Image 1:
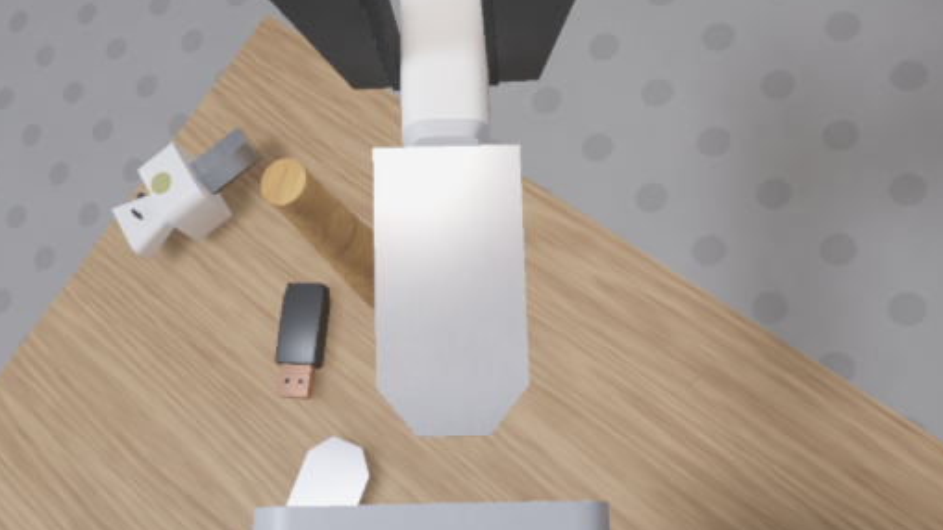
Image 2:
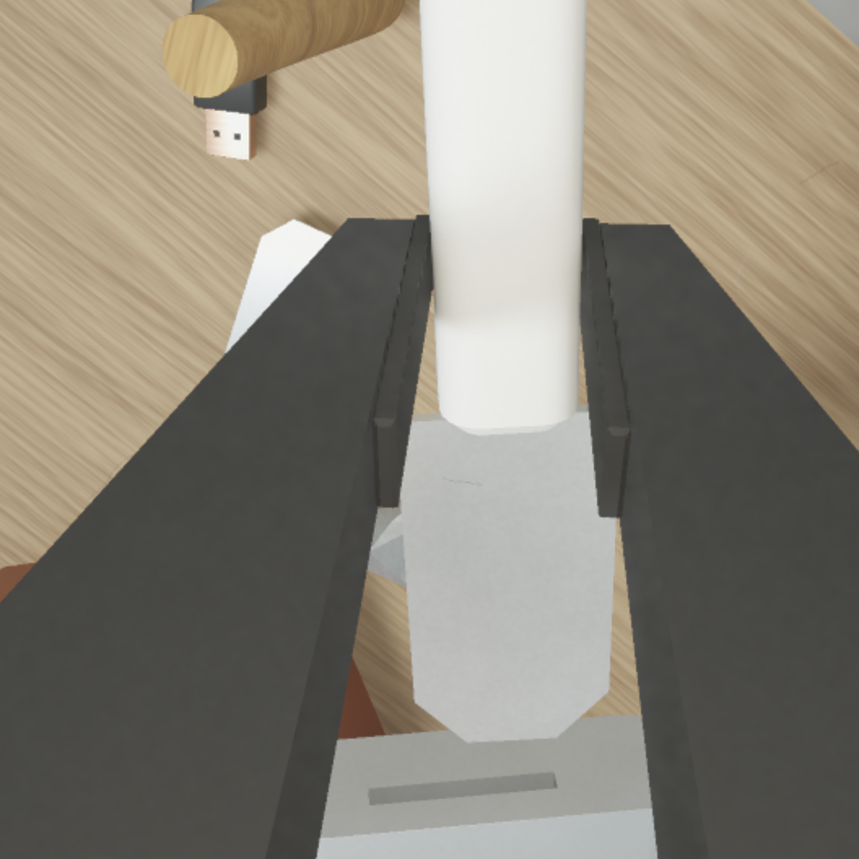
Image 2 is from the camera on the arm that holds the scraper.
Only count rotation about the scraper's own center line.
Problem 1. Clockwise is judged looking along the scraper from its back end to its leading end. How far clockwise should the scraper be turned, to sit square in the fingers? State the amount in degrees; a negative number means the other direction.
7
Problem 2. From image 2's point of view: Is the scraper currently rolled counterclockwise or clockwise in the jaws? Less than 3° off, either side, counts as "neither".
Counterclockwise
